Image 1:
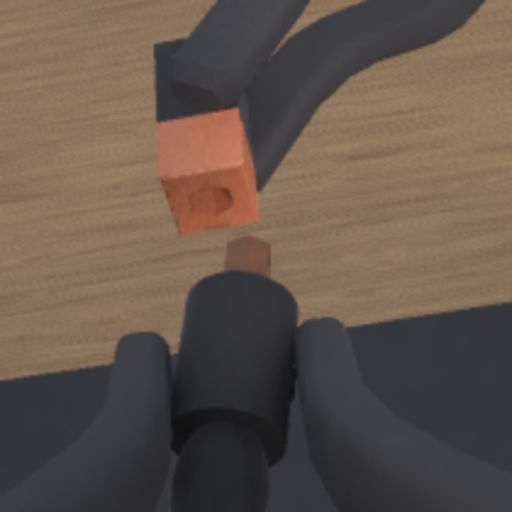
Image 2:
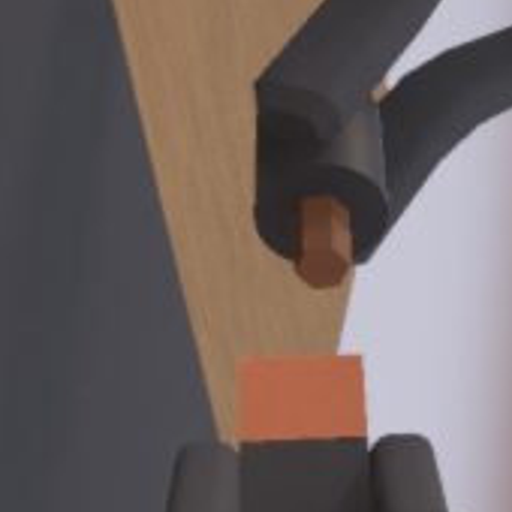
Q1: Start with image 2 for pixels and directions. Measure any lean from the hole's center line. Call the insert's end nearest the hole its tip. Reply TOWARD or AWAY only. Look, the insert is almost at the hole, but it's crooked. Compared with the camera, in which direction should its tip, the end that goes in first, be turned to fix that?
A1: AWAY

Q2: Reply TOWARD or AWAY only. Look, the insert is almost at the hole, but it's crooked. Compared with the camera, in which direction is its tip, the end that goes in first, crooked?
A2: TOWARD

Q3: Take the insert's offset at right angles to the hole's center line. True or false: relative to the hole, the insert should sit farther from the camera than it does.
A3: True

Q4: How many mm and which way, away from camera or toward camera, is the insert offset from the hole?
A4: 4.3 mm toward the camera.

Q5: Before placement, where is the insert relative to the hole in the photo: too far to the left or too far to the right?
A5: It's too far to the right.
